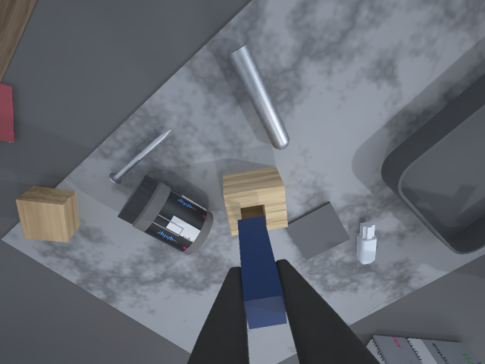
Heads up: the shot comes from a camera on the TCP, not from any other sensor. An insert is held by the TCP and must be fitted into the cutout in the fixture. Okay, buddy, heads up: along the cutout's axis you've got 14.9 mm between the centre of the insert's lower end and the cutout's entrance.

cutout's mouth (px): [253, 216]
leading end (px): [252, 228]
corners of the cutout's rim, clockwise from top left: [239, 208], [264, 204], [267, 224], [242, 228]
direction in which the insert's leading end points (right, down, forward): [-0.06, -0.40, 0.92]
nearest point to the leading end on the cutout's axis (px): [255, 227]
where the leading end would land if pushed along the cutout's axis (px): [250, 217]

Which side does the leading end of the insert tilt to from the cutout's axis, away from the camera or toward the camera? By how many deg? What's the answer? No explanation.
away, 4 degrees

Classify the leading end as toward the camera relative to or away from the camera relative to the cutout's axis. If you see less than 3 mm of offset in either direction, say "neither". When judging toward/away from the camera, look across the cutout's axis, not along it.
neither

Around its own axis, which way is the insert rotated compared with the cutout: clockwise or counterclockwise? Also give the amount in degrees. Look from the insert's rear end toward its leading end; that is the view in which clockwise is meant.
0 degrees
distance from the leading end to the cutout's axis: 3 mm
